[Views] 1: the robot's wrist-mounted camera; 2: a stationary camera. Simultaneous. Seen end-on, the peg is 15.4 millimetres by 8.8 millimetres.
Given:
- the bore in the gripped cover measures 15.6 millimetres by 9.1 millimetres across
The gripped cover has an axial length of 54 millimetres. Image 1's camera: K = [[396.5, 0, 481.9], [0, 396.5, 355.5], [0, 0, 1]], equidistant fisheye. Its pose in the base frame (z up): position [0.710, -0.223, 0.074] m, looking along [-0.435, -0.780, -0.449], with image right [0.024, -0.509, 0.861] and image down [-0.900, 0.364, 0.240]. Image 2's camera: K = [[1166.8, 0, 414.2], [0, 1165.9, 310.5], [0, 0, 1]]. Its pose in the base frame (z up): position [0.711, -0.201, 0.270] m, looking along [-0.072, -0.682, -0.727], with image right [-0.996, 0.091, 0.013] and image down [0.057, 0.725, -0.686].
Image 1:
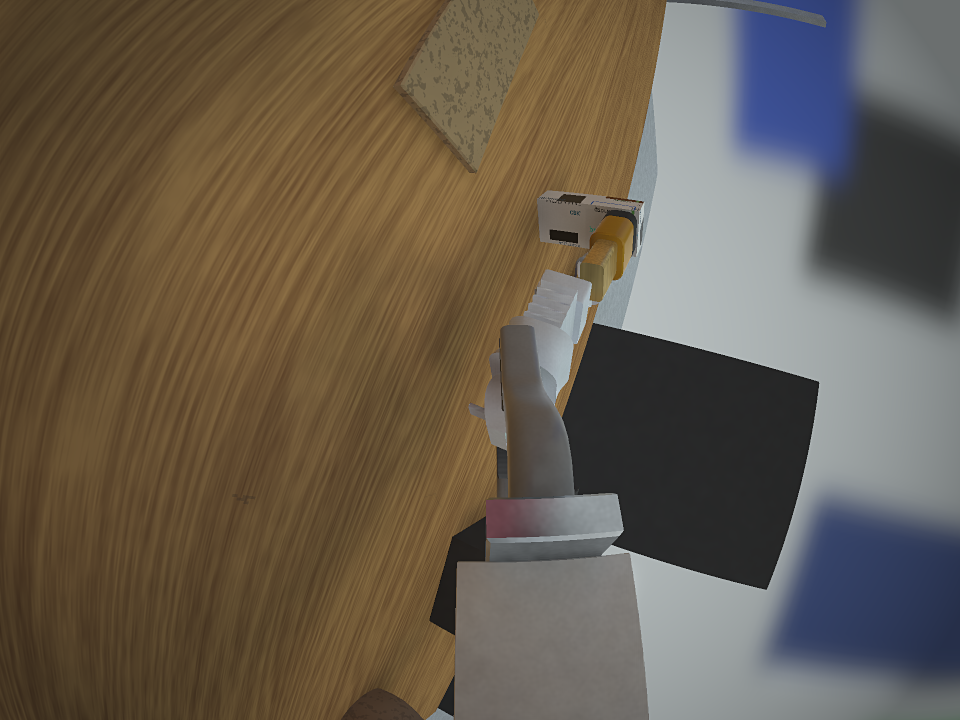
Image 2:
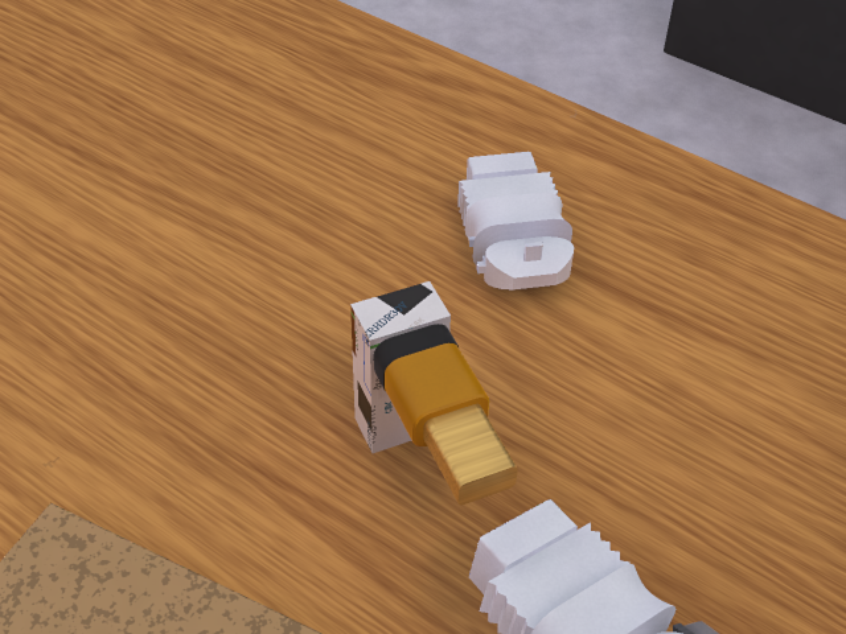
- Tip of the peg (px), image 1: [591, 282]
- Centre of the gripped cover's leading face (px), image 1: [566, 297]
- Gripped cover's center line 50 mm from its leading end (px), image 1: [504, 426]
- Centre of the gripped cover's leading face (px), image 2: [509, 537]
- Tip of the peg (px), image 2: [488, 486]
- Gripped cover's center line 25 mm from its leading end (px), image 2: [581, 616]
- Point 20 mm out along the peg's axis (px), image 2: [526, 553]
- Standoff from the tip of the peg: 12.0 mm
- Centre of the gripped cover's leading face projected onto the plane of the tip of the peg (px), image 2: [487, 497]
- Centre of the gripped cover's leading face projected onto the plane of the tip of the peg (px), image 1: [578, 280]
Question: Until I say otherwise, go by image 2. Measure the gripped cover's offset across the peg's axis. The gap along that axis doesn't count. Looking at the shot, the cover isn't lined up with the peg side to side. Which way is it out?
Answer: Left
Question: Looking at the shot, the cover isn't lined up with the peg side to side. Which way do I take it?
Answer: Right
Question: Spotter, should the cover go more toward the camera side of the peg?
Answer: Yes
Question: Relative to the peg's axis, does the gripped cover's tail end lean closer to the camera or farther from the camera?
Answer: Farther
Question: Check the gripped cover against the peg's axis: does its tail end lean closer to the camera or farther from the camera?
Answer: Farther
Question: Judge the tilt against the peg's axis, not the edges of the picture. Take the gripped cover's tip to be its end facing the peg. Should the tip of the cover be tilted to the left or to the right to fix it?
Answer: The tip should be tilted to the right.
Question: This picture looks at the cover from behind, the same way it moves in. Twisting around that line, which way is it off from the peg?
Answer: Clockwise.
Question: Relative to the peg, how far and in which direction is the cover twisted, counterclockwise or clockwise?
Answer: It's twisted 9° clockwise.
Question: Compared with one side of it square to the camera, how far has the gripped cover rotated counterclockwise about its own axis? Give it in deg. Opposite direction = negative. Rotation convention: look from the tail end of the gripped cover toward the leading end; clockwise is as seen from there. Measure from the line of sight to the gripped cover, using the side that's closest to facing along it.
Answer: -34
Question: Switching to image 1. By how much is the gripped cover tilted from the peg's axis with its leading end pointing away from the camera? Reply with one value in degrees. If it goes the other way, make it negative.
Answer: -12
